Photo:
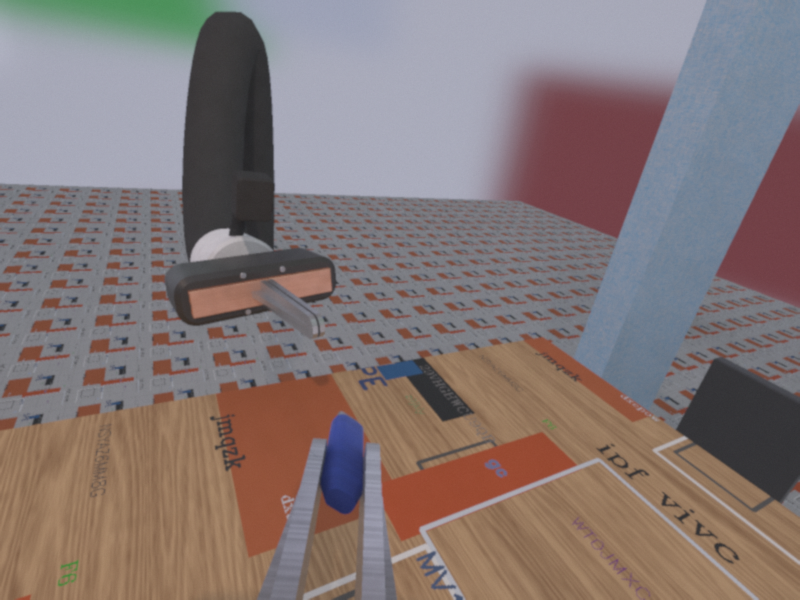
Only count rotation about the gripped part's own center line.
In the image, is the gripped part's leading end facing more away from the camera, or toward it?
Away
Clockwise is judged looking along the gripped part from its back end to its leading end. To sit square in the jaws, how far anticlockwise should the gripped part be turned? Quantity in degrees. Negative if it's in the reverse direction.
29
